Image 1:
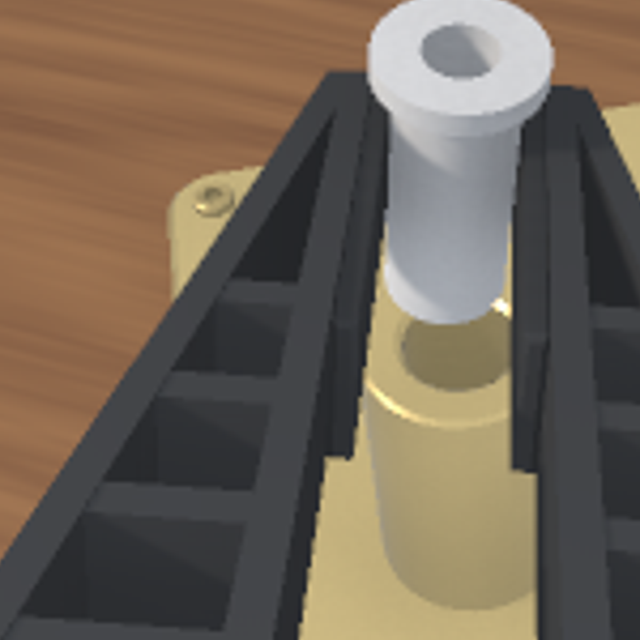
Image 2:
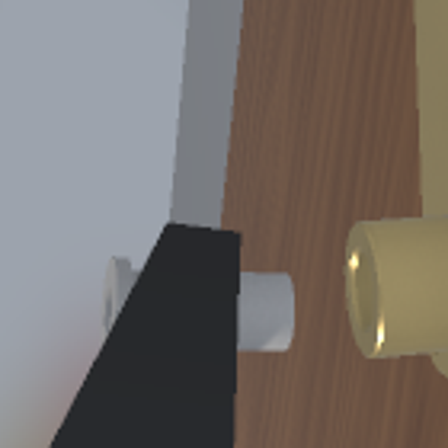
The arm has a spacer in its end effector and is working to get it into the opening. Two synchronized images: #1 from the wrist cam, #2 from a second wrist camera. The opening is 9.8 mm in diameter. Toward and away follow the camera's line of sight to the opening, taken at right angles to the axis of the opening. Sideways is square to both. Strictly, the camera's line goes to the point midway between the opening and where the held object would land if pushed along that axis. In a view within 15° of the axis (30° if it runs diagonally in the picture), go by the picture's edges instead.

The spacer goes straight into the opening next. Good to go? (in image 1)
Not yet. Tilt the spacer's back end 6 degrees left, pivoting on its tip. Move the spacer 0.8 mm right and 3.3 mm away from the camera. Then guide it straight in.
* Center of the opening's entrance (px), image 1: [459, 338]
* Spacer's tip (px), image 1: [444, 276]
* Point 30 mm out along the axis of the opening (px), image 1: [438, 74]
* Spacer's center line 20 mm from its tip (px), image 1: [458, 89]
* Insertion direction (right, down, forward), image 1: [0.05, 0.77, 0.64]
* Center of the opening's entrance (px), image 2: [361, 289]
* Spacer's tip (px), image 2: [284, 311]
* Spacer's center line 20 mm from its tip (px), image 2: [136, 310]
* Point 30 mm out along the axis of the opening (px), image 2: [145, 308]
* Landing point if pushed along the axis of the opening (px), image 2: [368, 303]
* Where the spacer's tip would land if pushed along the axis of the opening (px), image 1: [452, 371]

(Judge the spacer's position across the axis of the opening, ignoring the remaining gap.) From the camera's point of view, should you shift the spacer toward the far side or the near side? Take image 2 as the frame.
The far side

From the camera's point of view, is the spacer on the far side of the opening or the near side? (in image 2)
The near side
